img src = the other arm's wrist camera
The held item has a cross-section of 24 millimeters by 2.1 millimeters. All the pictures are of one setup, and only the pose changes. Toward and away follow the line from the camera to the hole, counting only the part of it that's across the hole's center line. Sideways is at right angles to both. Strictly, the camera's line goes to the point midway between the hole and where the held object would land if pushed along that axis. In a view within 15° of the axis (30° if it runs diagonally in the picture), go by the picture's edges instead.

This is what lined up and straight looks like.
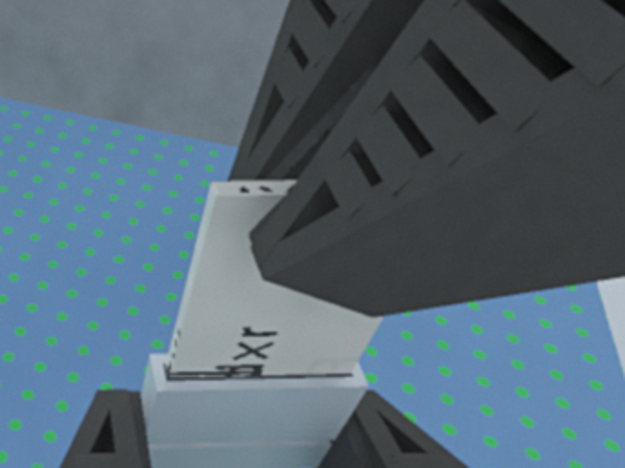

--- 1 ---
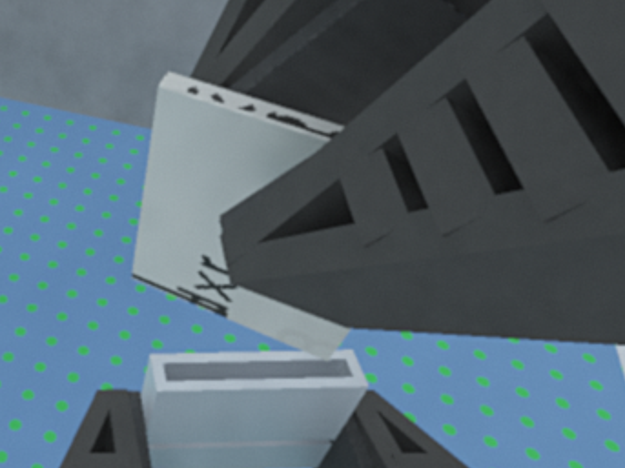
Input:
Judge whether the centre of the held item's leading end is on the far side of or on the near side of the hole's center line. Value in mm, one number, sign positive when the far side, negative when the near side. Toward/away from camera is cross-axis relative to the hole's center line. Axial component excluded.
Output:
-3.4
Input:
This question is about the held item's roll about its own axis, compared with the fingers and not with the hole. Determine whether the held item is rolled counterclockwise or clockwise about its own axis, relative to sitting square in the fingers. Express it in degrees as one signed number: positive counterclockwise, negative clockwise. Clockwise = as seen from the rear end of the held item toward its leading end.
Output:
-30
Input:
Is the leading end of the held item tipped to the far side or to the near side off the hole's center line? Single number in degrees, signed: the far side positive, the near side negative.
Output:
10
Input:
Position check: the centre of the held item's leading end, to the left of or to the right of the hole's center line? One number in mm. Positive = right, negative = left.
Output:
-5.7

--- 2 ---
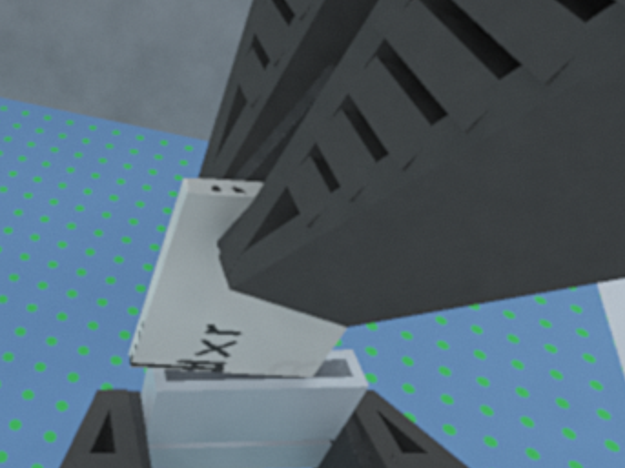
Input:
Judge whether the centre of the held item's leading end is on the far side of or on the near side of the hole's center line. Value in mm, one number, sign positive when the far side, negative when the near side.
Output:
-2.5
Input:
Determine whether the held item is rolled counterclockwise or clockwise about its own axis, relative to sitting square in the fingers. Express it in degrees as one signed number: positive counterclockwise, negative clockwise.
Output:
-3
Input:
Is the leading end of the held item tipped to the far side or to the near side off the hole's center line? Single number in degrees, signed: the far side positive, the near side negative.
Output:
1
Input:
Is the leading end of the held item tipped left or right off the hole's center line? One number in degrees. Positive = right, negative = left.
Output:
-4
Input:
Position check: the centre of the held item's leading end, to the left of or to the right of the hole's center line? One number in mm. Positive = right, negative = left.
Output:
-4.5

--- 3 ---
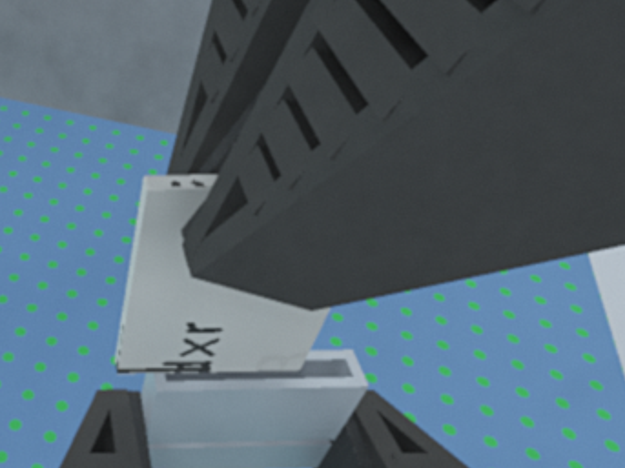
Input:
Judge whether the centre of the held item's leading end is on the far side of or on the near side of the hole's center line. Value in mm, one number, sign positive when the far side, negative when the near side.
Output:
-3.3
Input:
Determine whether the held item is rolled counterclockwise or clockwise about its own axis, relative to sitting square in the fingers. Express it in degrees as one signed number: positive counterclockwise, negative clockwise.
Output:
0
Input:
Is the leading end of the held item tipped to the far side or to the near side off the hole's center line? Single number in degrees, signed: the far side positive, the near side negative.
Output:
0
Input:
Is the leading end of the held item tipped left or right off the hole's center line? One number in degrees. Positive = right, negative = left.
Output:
0
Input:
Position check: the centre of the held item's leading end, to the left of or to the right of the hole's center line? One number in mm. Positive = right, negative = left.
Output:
-6.1

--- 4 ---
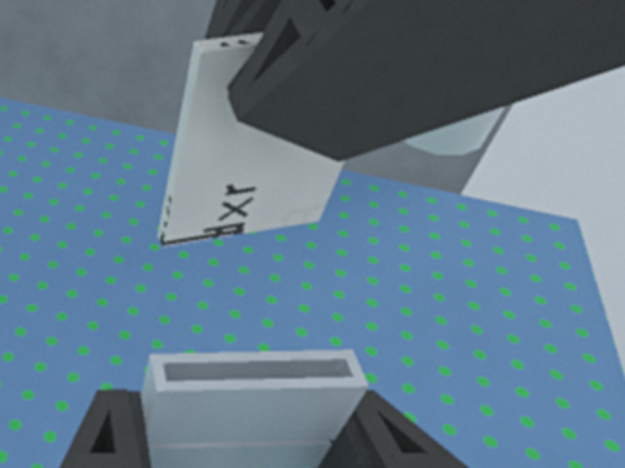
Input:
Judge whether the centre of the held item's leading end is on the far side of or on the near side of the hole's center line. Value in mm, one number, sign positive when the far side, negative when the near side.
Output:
17.5
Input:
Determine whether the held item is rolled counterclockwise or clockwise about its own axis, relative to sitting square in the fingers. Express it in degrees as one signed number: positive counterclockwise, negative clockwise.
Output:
10
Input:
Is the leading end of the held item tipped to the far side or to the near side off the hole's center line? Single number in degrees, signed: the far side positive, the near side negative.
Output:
3
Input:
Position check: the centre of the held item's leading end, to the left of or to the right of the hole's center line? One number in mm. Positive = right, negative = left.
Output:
-8.4

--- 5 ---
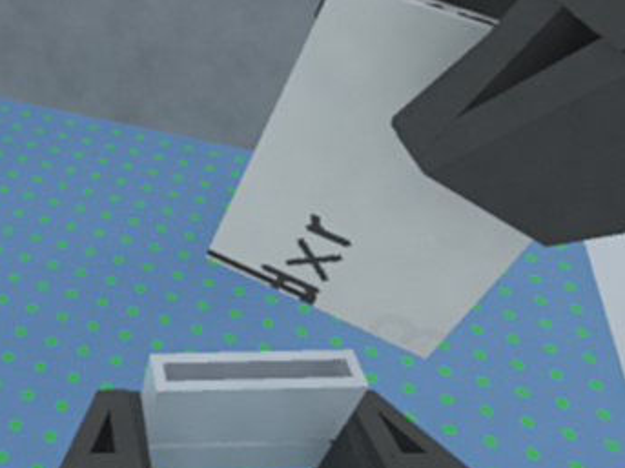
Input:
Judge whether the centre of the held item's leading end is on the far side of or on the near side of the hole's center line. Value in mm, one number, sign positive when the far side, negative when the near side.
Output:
-3.7
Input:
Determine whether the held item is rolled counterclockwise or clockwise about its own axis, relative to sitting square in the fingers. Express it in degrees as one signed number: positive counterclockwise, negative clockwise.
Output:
-31
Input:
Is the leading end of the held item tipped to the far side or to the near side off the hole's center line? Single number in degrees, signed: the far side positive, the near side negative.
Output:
-7
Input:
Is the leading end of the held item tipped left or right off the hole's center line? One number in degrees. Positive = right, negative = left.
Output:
-7
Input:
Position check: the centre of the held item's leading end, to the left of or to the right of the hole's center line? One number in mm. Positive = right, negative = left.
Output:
2.5

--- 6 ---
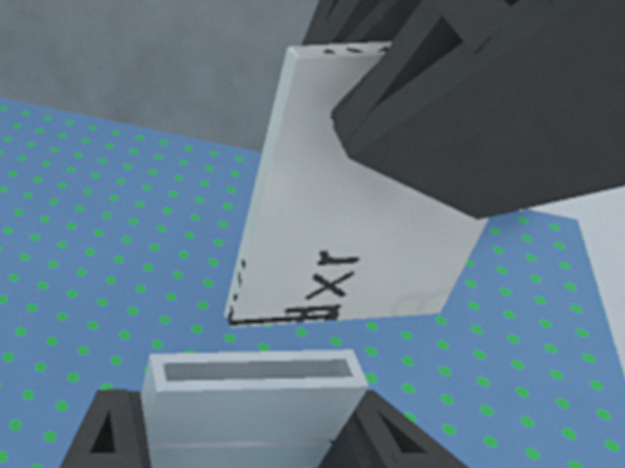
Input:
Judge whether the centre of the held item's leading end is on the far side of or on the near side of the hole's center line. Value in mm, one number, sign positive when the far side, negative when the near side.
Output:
-0.8
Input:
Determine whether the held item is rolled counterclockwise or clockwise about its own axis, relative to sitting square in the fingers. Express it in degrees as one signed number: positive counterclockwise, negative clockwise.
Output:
7
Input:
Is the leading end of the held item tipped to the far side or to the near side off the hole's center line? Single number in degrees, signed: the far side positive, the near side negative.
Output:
-4
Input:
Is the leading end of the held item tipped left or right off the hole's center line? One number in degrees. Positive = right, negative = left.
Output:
4
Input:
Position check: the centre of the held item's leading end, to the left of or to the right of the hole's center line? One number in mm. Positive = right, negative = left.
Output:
5.0

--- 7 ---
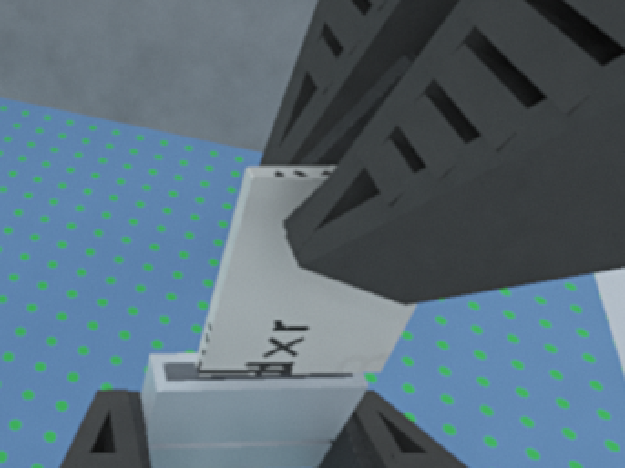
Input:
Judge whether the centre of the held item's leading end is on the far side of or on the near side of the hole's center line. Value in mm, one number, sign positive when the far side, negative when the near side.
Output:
2.1
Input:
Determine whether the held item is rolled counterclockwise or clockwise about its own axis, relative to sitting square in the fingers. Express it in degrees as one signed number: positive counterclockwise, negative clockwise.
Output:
0
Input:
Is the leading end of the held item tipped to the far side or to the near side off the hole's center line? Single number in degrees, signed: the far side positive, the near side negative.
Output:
-4
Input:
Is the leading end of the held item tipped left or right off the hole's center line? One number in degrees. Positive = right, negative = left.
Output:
2
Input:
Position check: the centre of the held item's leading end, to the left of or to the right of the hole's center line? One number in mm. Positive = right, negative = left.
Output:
3.3
